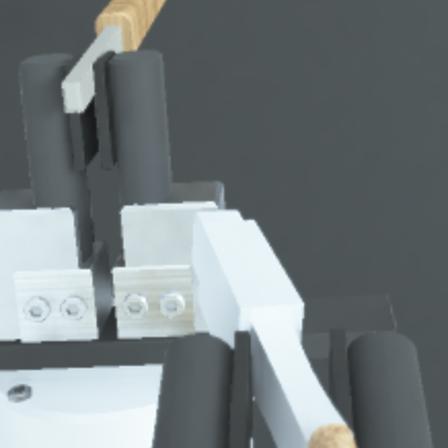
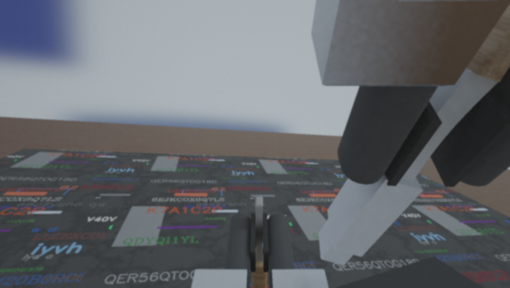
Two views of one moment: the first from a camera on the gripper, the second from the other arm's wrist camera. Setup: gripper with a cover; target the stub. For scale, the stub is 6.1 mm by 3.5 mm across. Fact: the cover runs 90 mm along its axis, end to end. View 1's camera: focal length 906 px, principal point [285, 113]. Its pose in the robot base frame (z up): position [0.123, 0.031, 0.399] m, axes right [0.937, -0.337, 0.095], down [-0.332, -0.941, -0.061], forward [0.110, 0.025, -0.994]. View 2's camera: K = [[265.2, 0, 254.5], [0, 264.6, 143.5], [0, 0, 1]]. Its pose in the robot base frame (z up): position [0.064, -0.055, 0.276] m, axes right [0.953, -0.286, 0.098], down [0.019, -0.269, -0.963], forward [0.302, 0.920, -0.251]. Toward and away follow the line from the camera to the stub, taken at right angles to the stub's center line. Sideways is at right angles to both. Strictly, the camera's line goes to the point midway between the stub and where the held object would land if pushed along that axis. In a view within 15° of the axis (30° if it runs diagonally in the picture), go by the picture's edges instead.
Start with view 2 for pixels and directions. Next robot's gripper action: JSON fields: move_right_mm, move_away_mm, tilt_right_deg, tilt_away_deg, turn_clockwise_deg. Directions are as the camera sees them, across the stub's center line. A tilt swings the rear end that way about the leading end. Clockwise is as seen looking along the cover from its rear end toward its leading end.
{"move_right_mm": -31.2, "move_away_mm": 22.8, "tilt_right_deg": -15, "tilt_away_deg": -3, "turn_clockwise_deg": -7}

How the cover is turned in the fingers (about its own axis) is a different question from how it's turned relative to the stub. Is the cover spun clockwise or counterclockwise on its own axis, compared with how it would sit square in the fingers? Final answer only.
clockwise

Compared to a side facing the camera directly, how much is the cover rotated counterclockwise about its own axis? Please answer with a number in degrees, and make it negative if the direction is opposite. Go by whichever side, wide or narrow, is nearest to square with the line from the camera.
35

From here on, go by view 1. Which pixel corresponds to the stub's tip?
[71, 98]

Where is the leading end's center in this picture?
[214, 237]

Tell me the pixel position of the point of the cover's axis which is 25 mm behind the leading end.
[243, 298]

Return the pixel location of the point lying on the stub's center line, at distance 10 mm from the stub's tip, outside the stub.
[59, 115]

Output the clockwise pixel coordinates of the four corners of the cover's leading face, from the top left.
[193, 211], [238, 209], [235, 262], [191, 264]

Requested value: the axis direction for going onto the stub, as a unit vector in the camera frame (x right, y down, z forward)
[0.00, -0.33, 0.95]

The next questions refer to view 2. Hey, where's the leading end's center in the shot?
[330, 248]

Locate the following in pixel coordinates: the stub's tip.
[259, 200]

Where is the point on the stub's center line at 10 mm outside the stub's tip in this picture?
[258, 185]

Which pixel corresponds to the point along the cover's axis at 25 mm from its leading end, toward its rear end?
[363, 205]

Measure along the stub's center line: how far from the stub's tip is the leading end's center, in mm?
5.9 mm

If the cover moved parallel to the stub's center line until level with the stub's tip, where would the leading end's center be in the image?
[328, 256]

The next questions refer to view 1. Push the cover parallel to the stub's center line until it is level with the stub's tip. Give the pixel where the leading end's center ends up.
[216, 224]

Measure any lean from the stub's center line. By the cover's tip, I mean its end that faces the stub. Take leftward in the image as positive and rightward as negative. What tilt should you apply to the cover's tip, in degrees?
-14°

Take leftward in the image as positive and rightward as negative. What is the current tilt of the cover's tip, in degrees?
14°

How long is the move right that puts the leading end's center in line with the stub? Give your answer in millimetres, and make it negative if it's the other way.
-35.7

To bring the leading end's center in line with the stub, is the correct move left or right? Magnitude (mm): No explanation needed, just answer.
35.7 mm left
